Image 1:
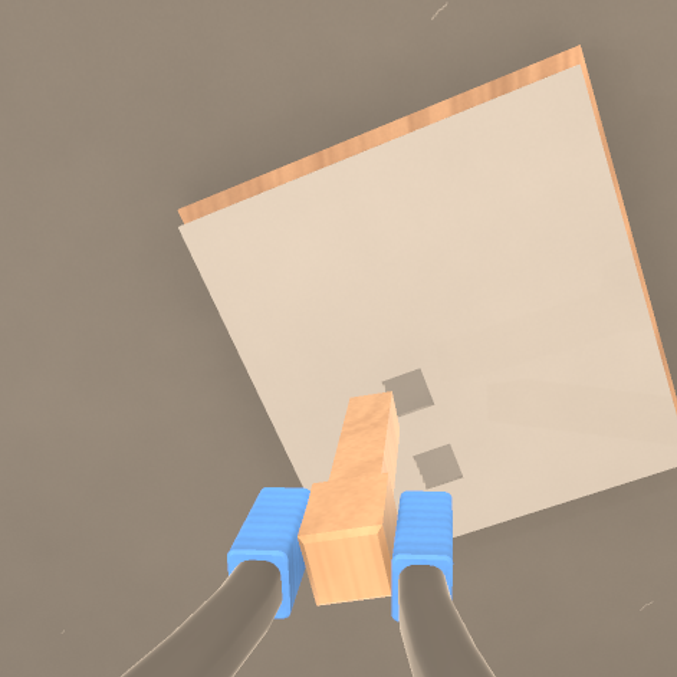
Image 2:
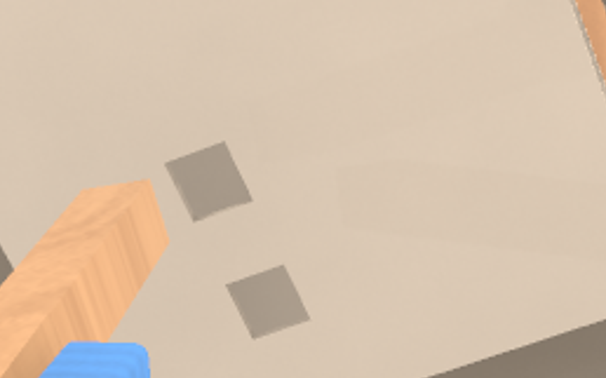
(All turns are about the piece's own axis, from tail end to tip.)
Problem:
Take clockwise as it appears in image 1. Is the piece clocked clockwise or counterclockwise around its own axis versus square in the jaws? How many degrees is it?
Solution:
counterclockwise, 10°
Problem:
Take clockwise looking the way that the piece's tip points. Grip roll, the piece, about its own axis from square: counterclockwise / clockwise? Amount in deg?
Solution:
counterclockwise, 10°
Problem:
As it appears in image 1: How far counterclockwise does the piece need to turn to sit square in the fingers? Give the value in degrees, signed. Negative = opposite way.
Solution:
-10
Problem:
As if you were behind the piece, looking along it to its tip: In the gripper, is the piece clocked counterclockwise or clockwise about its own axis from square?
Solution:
counterclockwise
